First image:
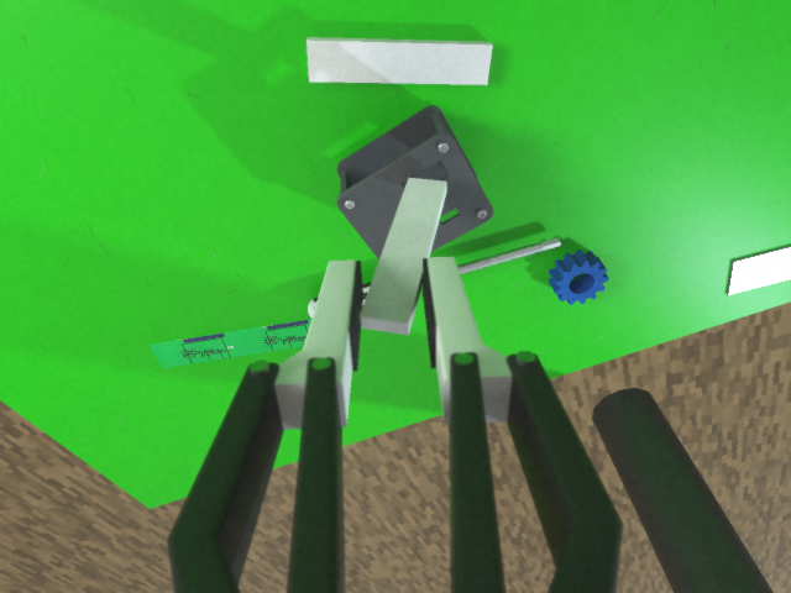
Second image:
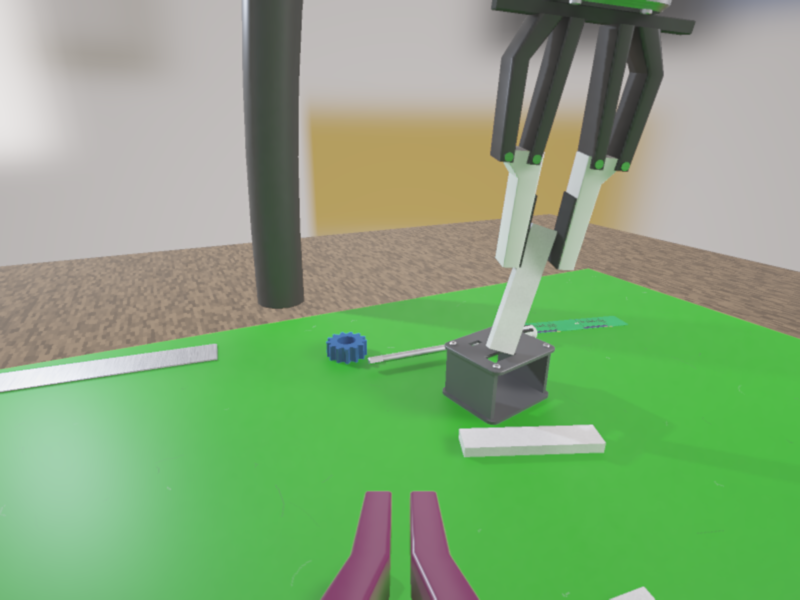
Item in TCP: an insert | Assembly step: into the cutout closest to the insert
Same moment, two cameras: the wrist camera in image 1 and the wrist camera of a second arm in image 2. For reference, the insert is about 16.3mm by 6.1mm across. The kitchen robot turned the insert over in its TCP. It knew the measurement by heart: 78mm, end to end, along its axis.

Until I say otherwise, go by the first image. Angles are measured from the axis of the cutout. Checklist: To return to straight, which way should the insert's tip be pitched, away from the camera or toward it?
The tip should be pitched 5° away from the camera.
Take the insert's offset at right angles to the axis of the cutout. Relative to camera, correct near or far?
Near
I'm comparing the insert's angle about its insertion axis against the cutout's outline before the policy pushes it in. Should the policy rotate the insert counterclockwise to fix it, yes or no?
Yes.
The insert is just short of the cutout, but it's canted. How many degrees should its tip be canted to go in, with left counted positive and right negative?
+20°
